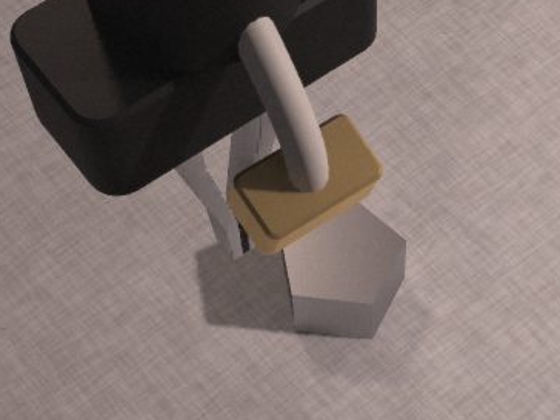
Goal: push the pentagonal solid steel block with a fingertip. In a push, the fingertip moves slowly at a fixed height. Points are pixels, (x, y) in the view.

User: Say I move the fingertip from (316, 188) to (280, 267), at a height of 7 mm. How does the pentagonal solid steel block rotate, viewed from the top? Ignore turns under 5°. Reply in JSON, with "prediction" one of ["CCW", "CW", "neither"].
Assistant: {"prediction": "CCW"}
